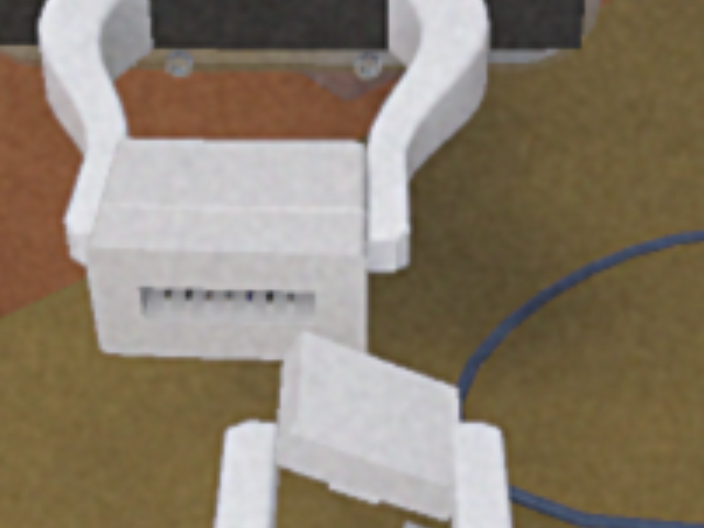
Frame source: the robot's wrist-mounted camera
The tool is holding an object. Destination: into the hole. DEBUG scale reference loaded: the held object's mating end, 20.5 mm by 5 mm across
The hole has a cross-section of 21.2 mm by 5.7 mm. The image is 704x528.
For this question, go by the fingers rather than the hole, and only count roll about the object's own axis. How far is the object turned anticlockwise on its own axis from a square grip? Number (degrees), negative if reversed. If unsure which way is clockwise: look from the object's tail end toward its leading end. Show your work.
Across its leading end, its midline runs from (293, 342) to (446, 399)
Square in the fingers, that would run from (283, 371) to (458, 370)
So it's rolled about 29° clockwise
=> -29
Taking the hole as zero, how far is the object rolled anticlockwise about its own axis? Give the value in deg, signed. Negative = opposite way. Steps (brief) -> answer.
Across its leading end, its midline runs from (293, 342) to (446, 399)
Matched to the hole, that would run from (283, 371) to (458, 370)
So it's rolled about 29° clockwise
=> -29
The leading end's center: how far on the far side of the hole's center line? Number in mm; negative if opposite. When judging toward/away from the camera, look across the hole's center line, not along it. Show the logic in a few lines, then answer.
Leading end at (371, 371), hole at (227, 307)
Gap along the axis ≈ 7.2 mm
Pushed straight in, it lands at (371, 330)
Its miss has a component of 14.2 px further from the camera
Scale that way ≈ 5.89 px/mm
Offset = 14.2 / 5.89 = 2.4 mm
=> 2.4
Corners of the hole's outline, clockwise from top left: (138, 286), (314, 291), (315, 325), (143, 320)
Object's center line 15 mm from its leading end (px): (371, 466)
